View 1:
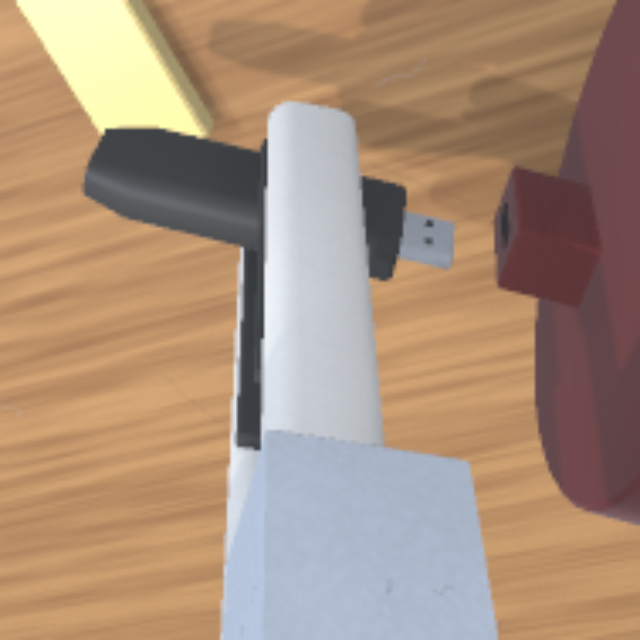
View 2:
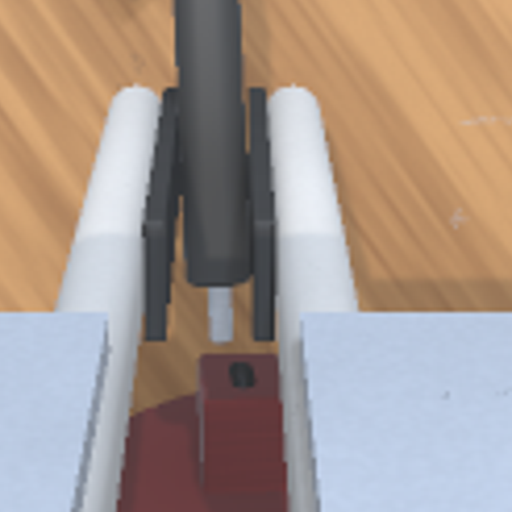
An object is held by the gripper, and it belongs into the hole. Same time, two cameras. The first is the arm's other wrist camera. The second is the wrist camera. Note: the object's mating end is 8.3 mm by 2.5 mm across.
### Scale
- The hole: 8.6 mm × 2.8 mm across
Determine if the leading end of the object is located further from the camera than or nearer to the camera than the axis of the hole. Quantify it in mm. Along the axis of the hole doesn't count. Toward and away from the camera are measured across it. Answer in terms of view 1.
2 mm nearer
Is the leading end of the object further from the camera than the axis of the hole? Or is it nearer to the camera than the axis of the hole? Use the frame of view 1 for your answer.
Nearer
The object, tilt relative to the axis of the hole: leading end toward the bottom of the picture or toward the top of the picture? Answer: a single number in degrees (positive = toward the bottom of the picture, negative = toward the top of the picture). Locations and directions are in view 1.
-1
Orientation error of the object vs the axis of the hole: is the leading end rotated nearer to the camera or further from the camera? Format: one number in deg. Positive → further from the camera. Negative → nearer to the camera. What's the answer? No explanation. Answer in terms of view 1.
-2
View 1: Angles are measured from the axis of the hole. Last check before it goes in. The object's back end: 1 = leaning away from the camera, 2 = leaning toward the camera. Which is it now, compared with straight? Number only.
1
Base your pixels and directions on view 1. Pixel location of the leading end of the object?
[452, 246]
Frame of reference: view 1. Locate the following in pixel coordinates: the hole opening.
[505, 224]
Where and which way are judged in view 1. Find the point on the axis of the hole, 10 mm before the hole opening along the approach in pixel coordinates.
[430, 205]
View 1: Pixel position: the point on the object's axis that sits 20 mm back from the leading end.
[300, 209]
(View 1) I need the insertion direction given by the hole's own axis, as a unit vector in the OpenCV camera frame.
[0.97, 0.24, -0.04]
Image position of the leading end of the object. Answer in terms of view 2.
[221, 332]
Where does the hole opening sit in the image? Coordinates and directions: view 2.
[242, 374]
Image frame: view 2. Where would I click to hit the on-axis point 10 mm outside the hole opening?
[241, 289]
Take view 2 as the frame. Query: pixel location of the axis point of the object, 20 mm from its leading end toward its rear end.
[214, 155]
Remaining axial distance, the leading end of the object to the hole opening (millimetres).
6 mm
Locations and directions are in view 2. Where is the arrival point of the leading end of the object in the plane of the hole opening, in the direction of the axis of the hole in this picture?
[222, 388]
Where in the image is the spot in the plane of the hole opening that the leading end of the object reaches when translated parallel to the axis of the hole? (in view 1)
[500, 258]
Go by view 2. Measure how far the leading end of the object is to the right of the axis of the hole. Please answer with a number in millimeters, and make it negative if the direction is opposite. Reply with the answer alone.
-2
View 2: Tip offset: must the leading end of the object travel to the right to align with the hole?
Yes
